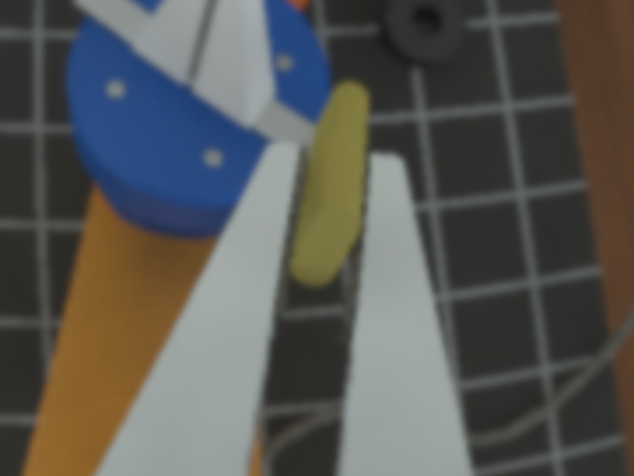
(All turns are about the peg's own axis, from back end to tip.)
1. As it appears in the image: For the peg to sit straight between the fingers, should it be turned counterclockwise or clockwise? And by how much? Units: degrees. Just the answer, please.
Counterclockwise, 18°
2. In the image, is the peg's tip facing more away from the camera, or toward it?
Away
